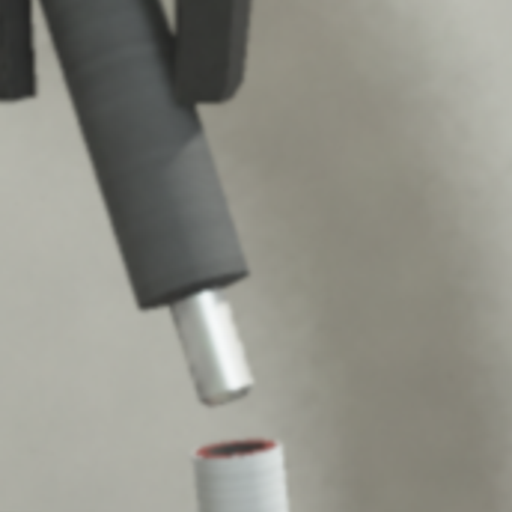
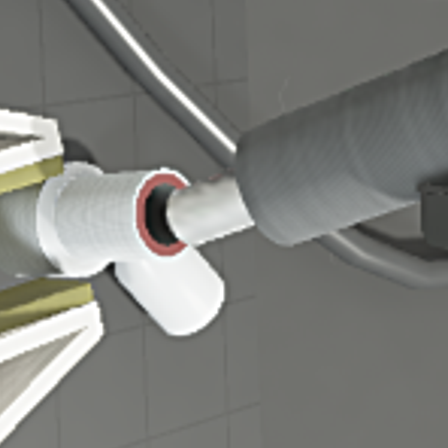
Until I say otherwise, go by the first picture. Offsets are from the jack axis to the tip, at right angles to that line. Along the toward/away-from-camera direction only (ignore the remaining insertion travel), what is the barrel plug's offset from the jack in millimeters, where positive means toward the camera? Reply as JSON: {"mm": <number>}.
{"mm": 3}
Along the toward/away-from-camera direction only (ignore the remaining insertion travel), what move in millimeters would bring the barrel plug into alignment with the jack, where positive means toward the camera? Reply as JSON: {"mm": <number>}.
{"mm": -3}
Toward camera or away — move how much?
3 mm away from the camera.
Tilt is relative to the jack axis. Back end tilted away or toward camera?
away
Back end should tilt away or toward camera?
toward
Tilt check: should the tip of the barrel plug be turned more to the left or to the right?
left
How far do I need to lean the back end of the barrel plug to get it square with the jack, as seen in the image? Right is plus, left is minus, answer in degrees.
11.5°
